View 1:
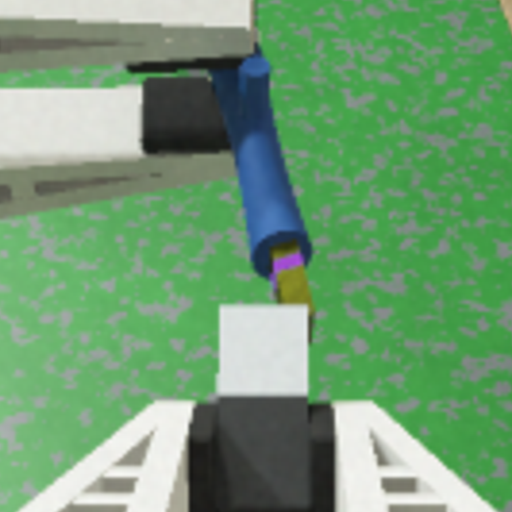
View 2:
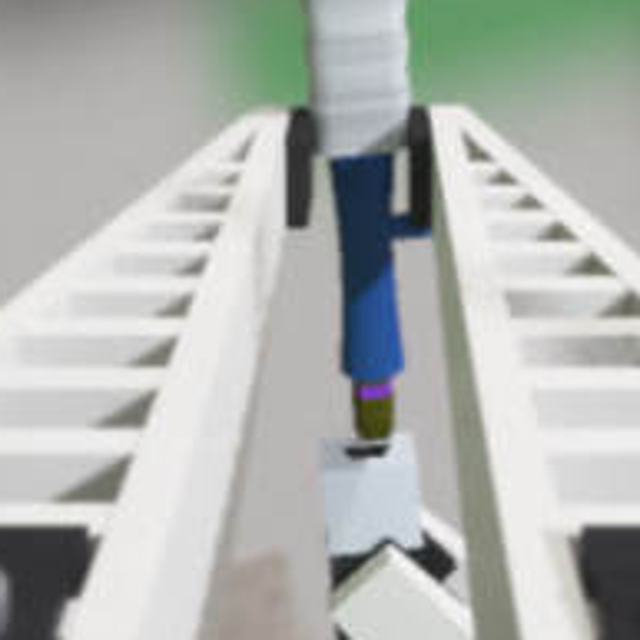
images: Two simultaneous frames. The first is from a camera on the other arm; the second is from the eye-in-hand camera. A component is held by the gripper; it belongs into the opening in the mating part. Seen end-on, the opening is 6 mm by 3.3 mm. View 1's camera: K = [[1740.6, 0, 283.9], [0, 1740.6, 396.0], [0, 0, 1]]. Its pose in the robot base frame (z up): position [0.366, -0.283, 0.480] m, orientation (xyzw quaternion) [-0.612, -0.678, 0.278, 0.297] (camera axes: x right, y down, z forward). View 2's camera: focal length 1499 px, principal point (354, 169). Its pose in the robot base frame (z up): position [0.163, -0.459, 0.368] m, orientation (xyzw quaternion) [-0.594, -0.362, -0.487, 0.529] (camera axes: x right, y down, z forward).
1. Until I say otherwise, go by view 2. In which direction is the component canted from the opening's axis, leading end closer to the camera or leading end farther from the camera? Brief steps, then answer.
If it were straight, the component would be seen about 64° from end-on
It's seen about 54° from end-on
Its rear end leans 64 - 54 = 10° closer to the camera, so its leading end points farther from the camera
Final answer: Farther

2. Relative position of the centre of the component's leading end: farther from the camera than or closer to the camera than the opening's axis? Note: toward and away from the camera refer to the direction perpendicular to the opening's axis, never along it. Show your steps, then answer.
View 2: leading end at (376, 434), opening at (367, 451)
View 1: leading end at (299, 330), opening at (264, 342)
Let g be the gap along the axis, d the offset away from view 2's camera, and s the offset to the right in view 2
s ≈ 1.3 mm
In view 2 it looks 2.0 mm out along the axis: 0.9 g + 0.44 d = 2.0
In view 1 it looks 3.6 mm across the axis (right is positive): 1.0 d - 0.03 s = 3.6
Solving: g = 0.4 mm, d = 3.6 mm
Final answer: Farther

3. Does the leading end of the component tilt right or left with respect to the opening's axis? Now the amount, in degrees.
Left, 1 deg

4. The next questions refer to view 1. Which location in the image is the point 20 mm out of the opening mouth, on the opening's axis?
(264, 198)

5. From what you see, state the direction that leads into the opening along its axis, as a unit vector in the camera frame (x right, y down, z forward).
[0.00, 0.80, -0.61]

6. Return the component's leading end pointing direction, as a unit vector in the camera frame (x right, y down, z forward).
[0.18, 0.79, -0.58]

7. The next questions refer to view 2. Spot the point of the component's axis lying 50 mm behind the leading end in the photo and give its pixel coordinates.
(356, 57)

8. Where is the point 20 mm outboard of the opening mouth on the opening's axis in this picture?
(354, 297)

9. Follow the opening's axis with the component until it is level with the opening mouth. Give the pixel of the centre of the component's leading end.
(376, 437)

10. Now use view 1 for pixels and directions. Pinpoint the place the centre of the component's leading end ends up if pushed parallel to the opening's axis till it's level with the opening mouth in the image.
(300, 333)
